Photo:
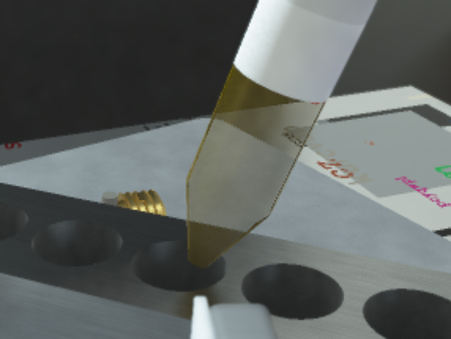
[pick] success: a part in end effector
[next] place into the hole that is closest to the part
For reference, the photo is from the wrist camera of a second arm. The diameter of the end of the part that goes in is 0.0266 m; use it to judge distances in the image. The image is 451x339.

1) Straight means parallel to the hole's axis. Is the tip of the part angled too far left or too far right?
Too far left
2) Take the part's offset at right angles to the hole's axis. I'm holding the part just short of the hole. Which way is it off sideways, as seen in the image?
Right.
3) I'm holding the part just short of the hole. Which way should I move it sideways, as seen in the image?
Left.
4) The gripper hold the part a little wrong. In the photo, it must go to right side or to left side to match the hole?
Left side
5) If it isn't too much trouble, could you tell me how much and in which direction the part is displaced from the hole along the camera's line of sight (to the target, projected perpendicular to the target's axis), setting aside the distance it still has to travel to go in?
5 mm toward the camera
